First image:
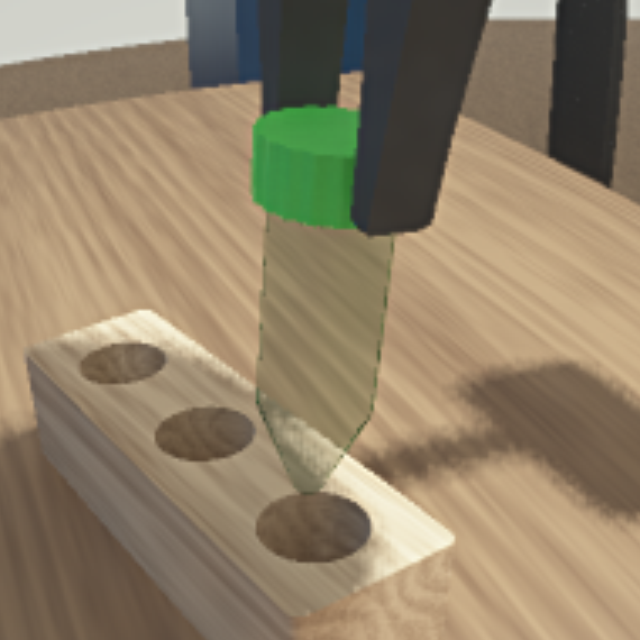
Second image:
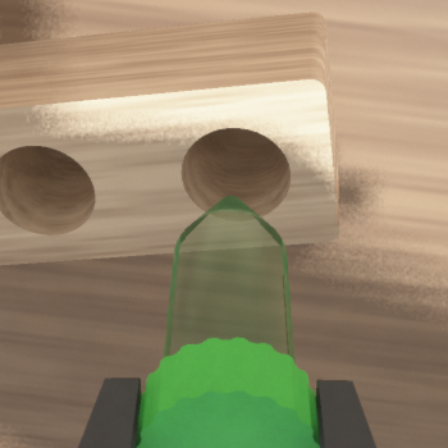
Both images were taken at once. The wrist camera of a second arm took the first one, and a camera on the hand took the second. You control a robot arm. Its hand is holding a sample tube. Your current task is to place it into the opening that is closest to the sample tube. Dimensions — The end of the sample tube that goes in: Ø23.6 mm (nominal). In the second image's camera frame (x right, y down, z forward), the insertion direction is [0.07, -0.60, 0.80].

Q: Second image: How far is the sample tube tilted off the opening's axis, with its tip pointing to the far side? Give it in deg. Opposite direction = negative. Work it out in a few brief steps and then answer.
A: Tip at (230, 207)
50 mm back along its center line: (229, 347)
If it were straight, that would be at (209, 359)
The difference has a component of 12.9 px to the near side
At about 4.0 px/mm, that's 12.9 / 4.0 = 3.2 mm
Its rear end leans asin(3.2 / 50) = 4° that way, so its tip points to the far side
Answer: 4

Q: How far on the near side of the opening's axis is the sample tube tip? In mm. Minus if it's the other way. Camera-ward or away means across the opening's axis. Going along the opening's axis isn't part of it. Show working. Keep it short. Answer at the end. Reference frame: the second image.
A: The second image: tip at (230, 207), opening at (235, 176)
The first image: tip at (307, 486), opening at (313, 525)
Let g be the gap along the axis, d the offset away from the second image's camera, and s the offset to the right in the second image
s ≈ -0.2 mm
In the second image it looks 7.1 mm out along the axis: 0.54 g + 0.84 d = 7.1
In the first image it looks 8.5 mm out along the axis: 0.79 g - 0.21 d - 0.58 s = 8.5
Solving: g = 11.0 mm, d = 1.4 mm
Answer: -1.4

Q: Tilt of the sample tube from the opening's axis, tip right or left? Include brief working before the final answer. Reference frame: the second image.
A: Tip at (230, 207)
50 mm back along its center line: (229, 347)
If it were straight, that would be at (209, 359)
The difference has a component of 17.9 px right
At about 5.45 px/mm, that's 17.9 / 5.45 = 3.3 mm
Its rear end leans asin(3.3 / 50) = 4° that way, so its tip points left
Answer: left
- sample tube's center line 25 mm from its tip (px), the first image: (316, 386)
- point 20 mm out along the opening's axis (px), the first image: (313, 449)
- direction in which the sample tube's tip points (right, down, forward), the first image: [-0.05, 0.78, 0.63]
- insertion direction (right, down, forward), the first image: [0.03, 0.80, 0.60]
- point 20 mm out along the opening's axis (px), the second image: (229, 225)
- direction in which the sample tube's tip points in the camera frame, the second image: [0.00, -0.56, 0.83]
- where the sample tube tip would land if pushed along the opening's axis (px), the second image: (234, 180)
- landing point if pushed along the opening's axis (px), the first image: (307, 526)

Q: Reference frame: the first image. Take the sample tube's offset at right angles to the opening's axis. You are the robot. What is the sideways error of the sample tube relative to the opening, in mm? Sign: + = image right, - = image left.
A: -1.4 mm
